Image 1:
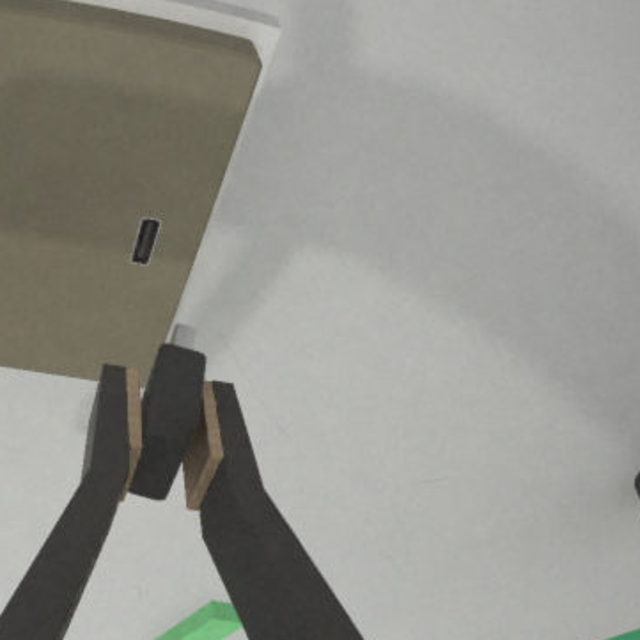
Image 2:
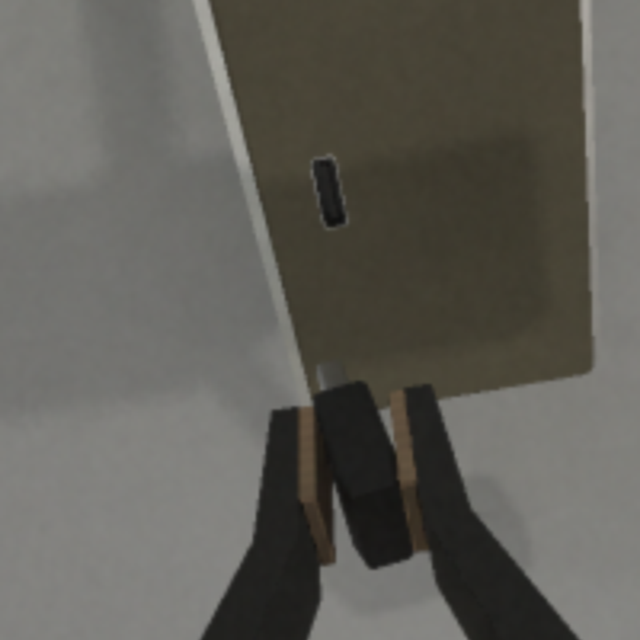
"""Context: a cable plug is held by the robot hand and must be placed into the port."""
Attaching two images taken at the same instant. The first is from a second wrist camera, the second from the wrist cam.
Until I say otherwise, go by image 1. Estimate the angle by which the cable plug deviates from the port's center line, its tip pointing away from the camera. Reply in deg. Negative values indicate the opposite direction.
8
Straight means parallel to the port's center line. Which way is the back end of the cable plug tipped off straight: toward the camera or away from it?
The back end is tipped toward the camera.
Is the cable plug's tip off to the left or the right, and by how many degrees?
The right, 8°
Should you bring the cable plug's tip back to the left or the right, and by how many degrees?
The left, 8°
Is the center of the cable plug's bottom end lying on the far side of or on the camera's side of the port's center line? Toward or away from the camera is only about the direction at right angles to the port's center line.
camera's side
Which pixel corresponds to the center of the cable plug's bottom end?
(176, 353)
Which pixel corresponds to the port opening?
(145, 241)
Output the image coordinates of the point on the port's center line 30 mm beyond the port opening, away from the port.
(146, 313)
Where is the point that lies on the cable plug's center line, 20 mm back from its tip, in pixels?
(165, 419)
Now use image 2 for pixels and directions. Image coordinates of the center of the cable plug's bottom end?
(336, 395)
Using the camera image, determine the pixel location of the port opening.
(329, 193)
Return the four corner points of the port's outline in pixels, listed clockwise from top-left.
(310, 161), (333, 156), (347, 224), (325, 228)
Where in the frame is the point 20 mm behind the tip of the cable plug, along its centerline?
(362, 470)
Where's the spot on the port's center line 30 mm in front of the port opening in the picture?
(331, 247)
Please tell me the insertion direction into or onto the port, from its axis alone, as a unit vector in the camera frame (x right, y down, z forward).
[0.02, -0.55, 0.83]
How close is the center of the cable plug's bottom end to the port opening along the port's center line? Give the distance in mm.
58 mm
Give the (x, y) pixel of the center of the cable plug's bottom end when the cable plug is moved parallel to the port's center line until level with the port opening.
(331, 258)
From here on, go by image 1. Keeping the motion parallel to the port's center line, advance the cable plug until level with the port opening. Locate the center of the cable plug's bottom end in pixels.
(167, 198)
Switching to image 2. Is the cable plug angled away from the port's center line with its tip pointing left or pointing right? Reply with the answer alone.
left
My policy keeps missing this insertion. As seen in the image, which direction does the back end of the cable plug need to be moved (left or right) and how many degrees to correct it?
Left, 11 degrees
